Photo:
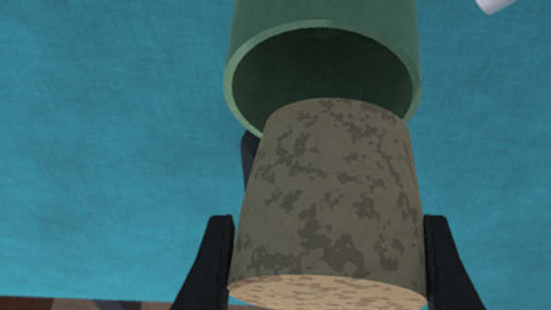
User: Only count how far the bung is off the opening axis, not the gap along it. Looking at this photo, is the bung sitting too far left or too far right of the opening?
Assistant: It's sitting too far right.

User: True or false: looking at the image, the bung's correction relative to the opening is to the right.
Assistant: False

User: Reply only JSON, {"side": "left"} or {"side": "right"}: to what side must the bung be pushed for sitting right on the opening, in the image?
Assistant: {"side": "left"}

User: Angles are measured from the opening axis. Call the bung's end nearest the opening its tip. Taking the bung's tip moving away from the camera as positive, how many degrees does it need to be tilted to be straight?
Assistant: 9°

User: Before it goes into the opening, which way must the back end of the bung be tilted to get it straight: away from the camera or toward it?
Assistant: The back end must be tilted 9° toward the camera.

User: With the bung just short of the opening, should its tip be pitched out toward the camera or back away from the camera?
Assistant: Back away from the camera

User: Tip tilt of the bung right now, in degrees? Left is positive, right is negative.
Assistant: -2°

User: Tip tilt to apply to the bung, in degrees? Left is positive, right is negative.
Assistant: +2°

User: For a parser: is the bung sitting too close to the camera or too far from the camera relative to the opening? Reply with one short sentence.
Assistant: It is too far from the camera.

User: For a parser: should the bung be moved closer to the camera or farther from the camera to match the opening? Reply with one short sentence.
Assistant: It should be moved closer to the camera.

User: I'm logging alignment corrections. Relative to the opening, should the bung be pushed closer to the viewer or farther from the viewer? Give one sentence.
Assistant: It should be pushed closer to the viewer.
